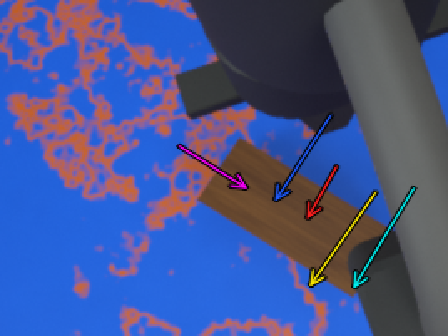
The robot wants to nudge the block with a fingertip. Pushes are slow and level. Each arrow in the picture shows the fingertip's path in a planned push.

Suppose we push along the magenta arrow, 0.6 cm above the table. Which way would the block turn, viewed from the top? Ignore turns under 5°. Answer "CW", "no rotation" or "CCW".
no rotation
